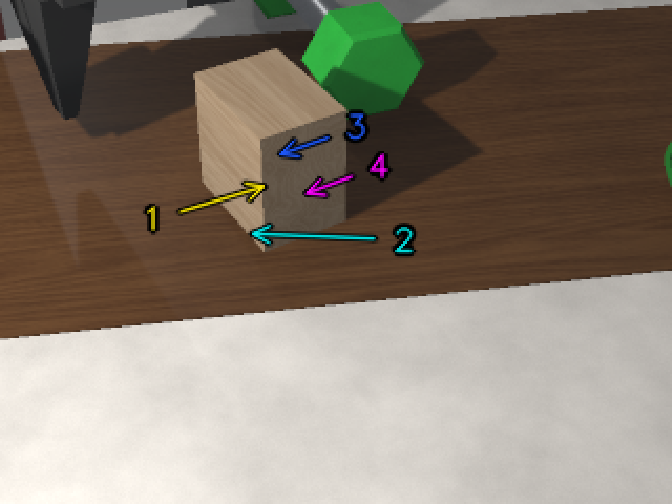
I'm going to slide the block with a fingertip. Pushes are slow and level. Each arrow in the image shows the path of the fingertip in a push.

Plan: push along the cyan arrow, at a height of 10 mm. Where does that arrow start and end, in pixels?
From [374, 238] to [253, 233]

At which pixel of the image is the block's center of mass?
[270, 148]

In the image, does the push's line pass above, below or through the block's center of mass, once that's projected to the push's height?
Below it

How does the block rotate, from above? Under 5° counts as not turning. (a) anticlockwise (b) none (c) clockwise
c
